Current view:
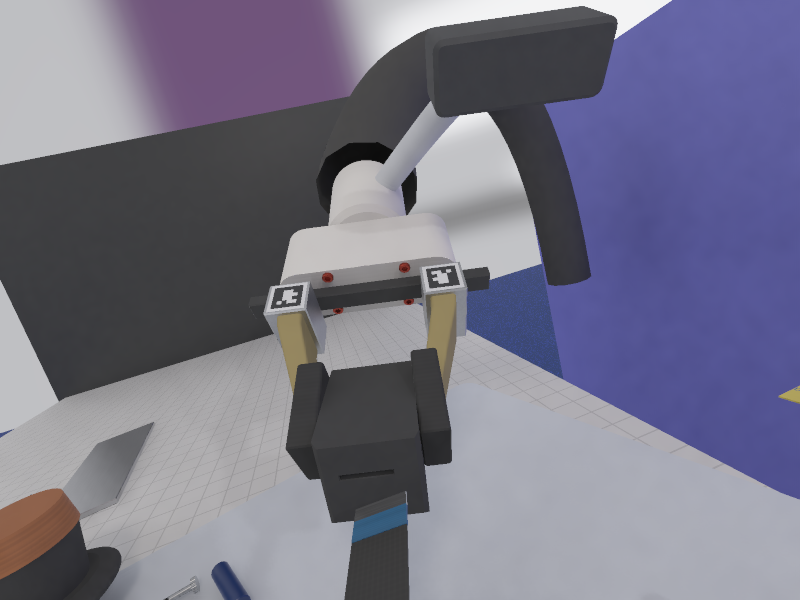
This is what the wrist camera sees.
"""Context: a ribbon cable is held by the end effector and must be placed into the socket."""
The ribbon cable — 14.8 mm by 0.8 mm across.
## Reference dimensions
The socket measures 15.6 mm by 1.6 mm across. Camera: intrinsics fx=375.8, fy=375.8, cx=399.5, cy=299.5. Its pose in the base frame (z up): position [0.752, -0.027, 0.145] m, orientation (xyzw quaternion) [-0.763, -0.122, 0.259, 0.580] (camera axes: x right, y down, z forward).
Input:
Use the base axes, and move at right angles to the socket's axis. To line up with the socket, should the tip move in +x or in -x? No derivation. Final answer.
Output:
-x
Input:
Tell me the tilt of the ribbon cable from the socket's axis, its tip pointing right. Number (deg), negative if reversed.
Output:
1
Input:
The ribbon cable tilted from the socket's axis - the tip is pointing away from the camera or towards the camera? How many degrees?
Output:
Away, 3°
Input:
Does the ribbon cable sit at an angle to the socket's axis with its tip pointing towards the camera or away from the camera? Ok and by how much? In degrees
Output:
Away, 3°
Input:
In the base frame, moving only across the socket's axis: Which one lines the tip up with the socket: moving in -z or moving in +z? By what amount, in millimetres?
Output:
+z, 2.3 mm
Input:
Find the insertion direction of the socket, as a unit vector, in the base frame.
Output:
[-0.48, 0.86, 0.15]
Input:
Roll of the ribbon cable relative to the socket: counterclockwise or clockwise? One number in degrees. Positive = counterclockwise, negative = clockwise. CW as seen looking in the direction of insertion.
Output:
17
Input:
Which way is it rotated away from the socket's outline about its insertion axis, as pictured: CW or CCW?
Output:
CCW
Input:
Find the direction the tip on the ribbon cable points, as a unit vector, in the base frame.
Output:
[-0.48, 0.87, 0.09]
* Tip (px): (381, 501)
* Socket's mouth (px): (366, 475)
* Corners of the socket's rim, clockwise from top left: (339, 476), (393, 470), (394, 474), (340, 480)
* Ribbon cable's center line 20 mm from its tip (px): (377, 575)
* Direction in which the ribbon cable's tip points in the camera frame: [0.00, -0.29, 0.96]
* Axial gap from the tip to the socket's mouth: 7.7 mm
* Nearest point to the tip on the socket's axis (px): (364, 497)
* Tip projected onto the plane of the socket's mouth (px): (381, 478)
